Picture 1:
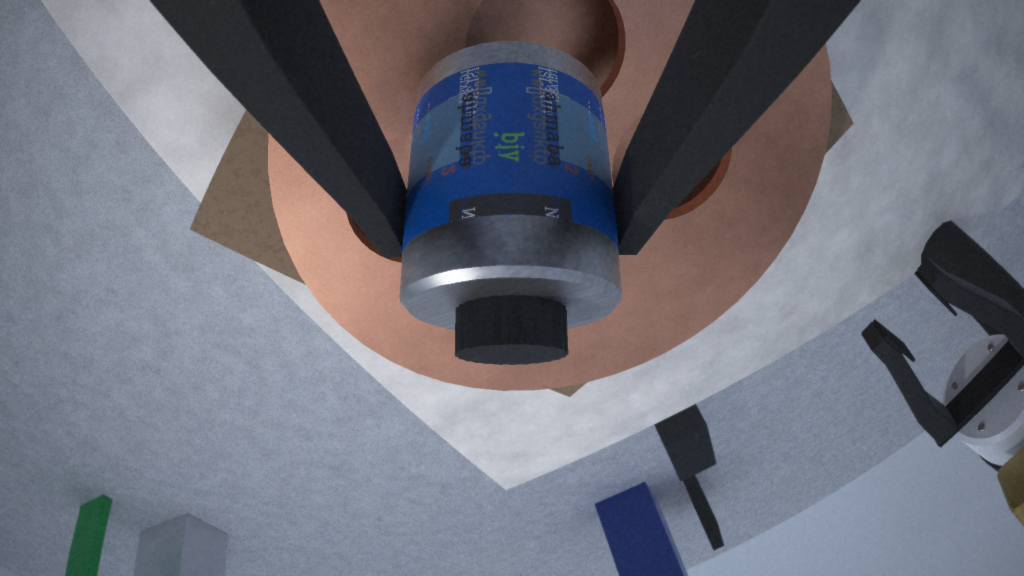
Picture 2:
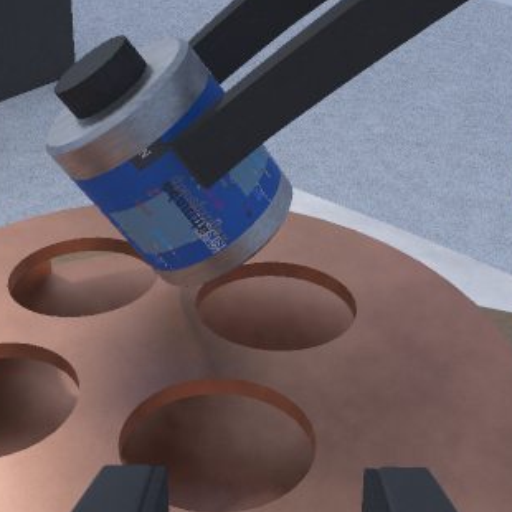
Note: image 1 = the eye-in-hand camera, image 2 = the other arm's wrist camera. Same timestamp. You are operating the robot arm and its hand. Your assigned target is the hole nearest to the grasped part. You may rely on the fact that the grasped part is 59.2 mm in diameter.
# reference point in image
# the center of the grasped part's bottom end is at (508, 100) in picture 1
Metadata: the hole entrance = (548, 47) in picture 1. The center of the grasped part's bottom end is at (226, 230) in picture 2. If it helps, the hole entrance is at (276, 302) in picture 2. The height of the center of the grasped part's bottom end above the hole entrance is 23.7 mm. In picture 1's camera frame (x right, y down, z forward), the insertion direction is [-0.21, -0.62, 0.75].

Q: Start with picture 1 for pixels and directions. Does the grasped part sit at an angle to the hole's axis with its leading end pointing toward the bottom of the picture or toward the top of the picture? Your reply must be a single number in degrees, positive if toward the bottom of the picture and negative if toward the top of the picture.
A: -32

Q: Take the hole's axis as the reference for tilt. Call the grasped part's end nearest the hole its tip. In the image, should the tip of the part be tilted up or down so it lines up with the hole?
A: down

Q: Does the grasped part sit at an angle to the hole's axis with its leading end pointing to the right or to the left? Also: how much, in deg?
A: 10 degrees right

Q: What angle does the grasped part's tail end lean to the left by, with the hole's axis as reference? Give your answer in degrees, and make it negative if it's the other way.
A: 10
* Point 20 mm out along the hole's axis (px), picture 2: (278, 257)
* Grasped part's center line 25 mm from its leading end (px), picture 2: (187, 182)

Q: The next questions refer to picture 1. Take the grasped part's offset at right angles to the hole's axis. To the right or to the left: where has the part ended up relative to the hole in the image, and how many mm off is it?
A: To the left, 19.6 mm

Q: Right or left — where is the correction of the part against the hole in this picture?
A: Right
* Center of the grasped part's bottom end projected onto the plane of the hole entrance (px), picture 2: (225, 284)
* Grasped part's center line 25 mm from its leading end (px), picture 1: (509, 165)
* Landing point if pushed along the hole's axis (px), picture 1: (495, 80)

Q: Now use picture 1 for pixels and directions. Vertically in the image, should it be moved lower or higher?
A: Higher

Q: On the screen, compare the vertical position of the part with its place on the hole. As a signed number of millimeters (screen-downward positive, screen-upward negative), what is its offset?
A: +11.7 mm
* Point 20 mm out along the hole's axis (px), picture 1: (565, 61)
